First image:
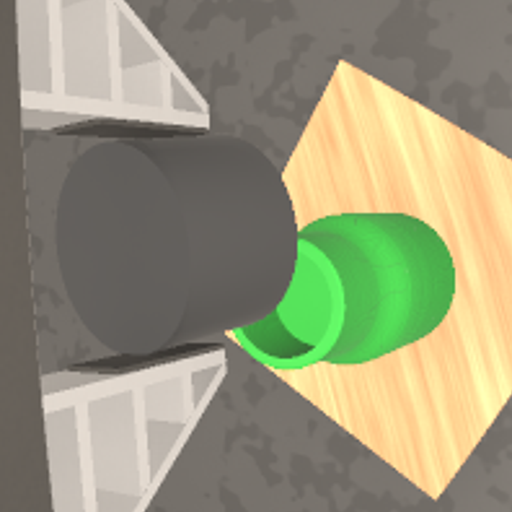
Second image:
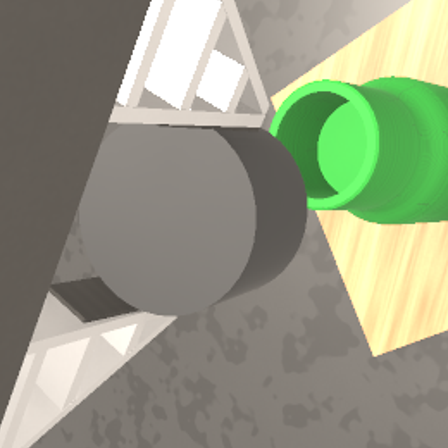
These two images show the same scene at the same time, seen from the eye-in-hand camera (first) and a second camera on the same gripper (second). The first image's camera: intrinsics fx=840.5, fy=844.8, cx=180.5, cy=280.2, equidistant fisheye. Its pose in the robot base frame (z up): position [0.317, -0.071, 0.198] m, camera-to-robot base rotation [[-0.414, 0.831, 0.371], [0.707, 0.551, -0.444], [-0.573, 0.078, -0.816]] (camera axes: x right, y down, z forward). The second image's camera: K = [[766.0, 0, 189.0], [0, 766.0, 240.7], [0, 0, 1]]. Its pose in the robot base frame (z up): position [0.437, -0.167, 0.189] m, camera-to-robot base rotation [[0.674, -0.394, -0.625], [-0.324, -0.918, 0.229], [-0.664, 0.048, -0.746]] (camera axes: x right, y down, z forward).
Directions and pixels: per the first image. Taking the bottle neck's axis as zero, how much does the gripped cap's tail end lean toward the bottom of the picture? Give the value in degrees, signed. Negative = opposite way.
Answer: 3
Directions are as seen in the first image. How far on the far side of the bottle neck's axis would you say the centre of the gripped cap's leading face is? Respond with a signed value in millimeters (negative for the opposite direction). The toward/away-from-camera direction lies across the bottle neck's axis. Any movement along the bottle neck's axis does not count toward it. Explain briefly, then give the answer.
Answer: The first image: leading end at [224, 231], bottle neck at [281, 303]
The second image: leading end at [224, 207], bottle neck at [318, 145]
Let g be the gap along the axis, d the offset away from the first image's camera, and s the offset downward in the first image
s ≈ -13.7 mm
In the first image it looks 6.6 mm out along the axis: 0.48 g + 0.87 d + 0.08 s = 6.6
In the second image it looks 15.5 mm out along the axis: 0.53 g - 0.8 d - 0.26 s = 15.5
Solving: g = 19.6 mm, d = -2.0 mm
Answer: -2.0
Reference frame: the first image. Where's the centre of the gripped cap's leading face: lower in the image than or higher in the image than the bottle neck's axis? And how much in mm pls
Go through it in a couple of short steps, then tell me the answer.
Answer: Leading end at [224, 231], bottle neck at [281, 303]
Gap along the axis ≈ 19.3 mm
Pushed straight on, it lands at [280, 228]
Its miss has a component of 74.9 px toward the top of the picture
Scale that way ≈ 5.48 px/mm
Offset = 74.9 / 5.48 = 13.7 mm
Answer: higher, 13.7 mm
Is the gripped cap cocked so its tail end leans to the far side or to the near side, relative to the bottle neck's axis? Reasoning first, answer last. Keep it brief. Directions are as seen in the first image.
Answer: If it were straight, the gripped cap would be seen about 32° from end-on
It's seen about 45° from end-on
Its tail end leans 45 - 32 = 13° to the far side, so its leading end points to the near side
Answer: far side
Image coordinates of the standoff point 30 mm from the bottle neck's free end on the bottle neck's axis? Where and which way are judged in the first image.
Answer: [189, 323]
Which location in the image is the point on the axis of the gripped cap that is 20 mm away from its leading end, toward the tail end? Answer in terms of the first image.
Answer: [130, 247]
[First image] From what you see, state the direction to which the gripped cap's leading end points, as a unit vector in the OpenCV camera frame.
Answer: [0.73, -0.16, 0.66]
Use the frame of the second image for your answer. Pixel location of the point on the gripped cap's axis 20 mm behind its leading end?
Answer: [170, 214]
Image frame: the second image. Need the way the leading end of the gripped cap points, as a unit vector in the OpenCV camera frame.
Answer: [0.47, -0.10, 0.88]
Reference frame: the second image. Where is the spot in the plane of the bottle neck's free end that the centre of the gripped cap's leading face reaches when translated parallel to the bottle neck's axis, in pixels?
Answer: [286, 205]
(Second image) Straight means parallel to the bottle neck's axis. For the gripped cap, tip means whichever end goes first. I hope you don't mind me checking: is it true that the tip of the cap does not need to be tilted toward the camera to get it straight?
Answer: No
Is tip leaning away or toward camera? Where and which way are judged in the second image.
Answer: away
